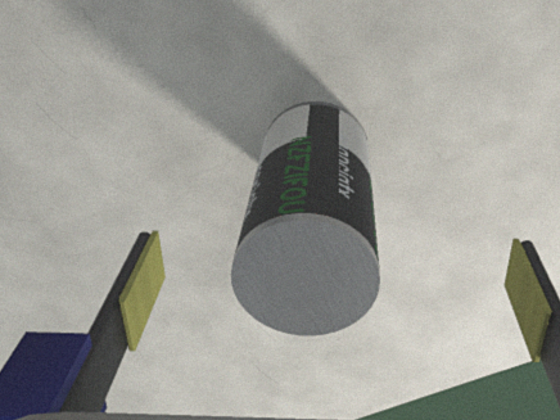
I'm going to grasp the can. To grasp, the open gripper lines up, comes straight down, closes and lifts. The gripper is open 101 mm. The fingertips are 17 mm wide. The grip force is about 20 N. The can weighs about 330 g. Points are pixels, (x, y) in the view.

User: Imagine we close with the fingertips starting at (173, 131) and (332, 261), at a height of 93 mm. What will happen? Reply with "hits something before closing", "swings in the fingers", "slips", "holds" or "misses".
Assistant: hits something before closing
